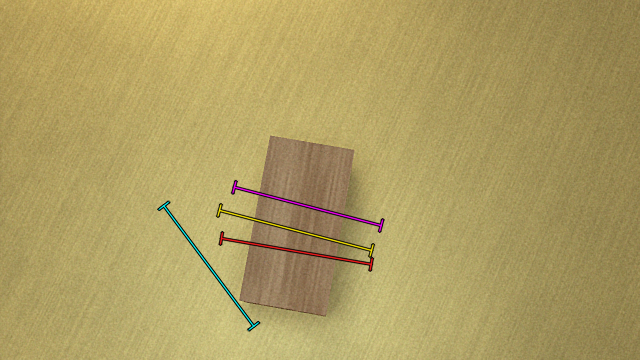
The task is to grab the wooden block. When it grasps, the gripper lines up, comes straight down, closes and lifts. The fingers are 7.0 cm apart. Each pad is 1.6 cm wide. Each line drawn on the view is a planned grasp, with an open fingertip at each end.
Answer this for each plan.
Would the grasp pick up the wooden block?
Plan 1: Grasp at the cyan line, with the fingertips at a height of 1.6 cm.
No
